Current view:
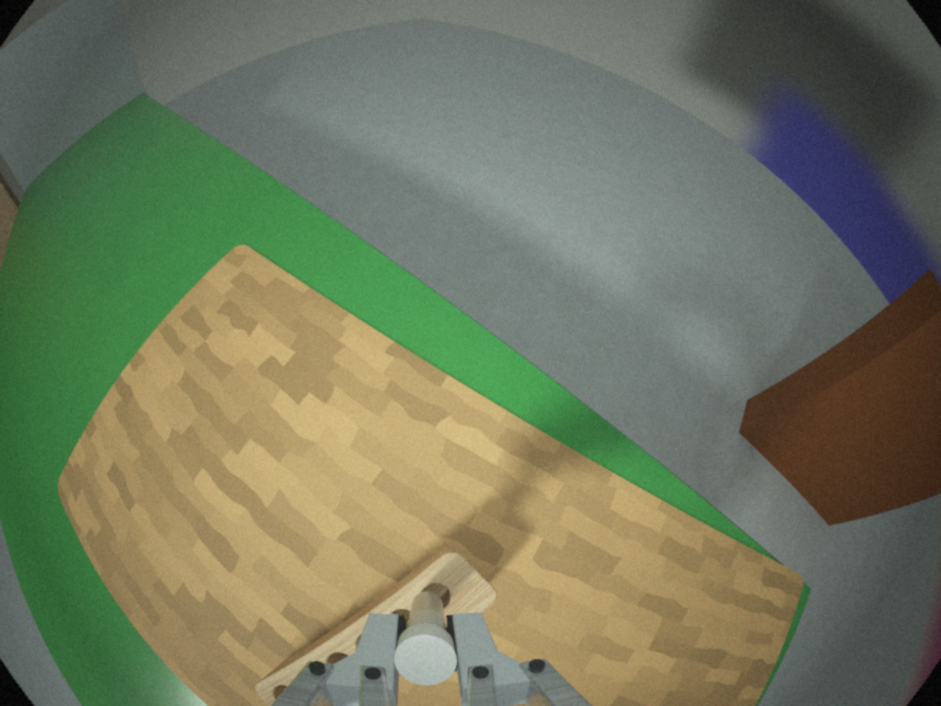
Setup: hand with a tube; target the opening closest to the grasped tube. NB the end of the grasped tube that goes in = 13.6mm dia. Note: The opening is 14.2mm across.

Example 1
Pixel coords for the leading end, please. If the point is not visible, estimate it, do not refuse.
(427, 604)
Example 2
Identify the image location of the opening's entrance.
(435, 597)
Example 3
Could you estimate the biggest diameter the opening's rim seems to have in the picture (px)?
30 px
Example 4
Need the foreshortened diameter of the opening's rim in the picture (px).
27 px
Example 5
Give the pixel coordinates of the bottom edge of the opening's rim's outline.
(435, 611)
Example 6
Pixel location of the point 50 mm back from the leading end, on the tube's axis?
(426, 639)
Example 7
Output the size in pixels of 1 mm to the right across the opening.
2.2
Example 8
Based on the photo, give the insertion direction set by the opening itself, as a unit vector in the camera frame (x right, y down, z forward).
[-0.11, 0.46, 0.88]
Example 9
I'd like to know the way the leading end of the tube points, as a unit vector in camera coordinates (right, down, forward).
[-0.11, 0.46, 0.88]
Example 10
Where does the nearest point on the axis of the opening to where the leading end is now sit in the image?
(436, 600)
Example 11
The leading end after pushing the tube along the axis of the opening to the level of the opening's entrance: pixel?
(427, 601)
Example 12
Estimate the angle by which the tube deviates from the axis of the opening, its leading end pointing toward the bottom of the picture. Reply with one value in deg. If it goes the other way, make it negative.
0
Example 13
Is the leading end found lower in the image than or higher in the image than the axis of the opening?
Lower
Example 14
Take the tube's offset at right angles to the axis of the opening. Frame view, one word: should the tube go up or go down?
up
